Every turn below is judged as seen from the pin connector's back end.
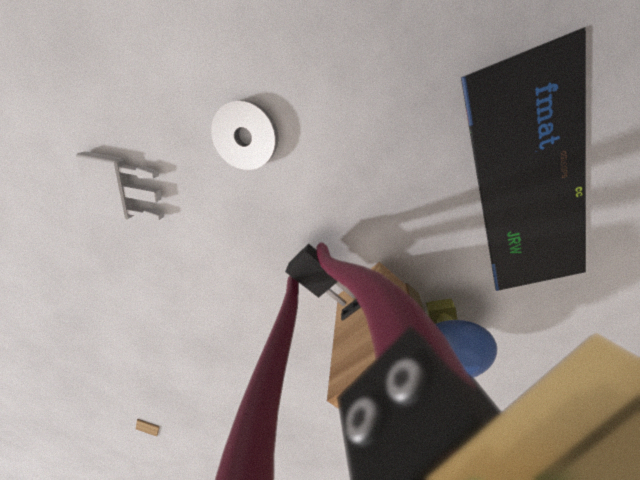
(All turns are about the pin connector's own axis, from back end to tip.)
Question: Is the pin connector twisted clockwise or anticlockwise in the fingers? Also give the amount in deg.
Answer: 16° clockwise

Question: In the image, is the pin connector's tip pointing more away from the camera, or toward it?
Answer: Away
